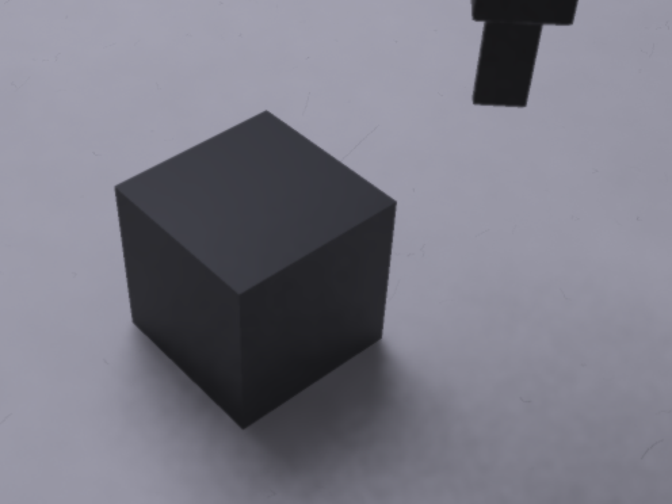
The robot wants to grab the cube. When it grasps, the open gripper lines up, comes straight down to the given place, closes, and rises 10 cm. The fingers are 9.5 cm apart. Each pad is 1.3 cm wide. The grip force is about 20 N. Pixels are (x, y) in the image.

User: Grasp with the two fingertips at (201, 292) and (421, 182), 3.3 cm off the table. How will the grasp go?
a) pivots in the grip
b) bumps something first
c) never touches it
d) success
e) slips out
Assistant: b
